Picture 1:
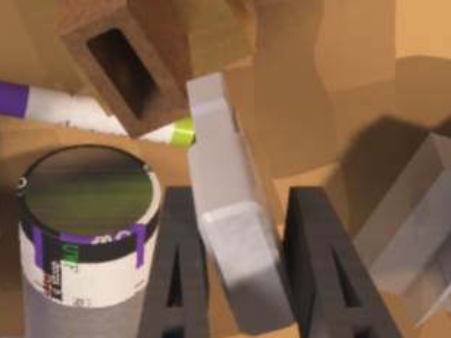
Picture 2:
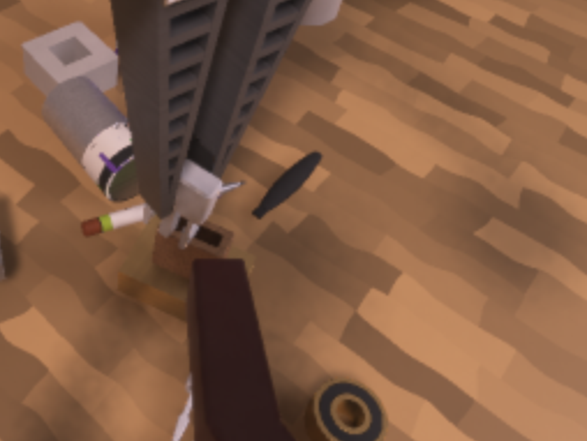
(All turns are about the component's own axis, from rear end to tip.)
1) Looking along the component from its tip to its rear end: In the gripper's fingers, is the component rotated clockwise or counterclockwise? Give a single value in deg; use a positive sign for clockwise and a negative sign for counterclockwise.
19.7
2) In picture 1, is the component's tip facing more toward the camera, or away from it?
Away
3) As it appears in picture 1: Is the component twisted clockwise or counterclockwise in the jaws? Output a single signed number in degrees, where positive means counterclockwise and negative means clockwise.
19.7
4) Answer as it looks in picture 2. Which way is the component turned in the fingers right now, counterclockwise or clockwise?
Counterclockwise
